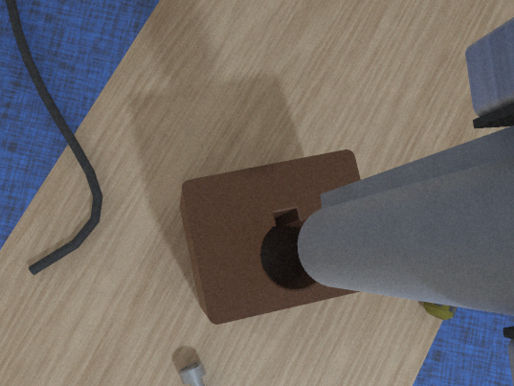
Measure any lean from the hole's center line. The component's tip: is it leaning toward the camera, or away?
toward
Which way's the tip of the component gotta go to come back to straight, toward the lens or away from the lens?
Away
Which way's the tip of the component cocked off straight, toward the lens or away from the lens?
Toward
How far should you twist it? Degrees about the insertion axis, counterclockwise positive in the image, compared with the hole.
+6
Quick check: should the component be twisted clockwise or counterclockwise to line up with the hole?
counterclockwise
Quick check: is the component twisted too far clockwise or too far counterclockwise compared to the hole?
clockwise
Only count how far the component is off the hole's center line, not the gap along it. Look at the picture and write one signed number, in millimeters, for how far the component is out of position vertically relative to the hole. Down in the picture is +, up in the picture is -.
-1 mm
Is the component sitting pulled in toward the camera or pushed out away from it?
Pushed out away from the camera, 1 mm.
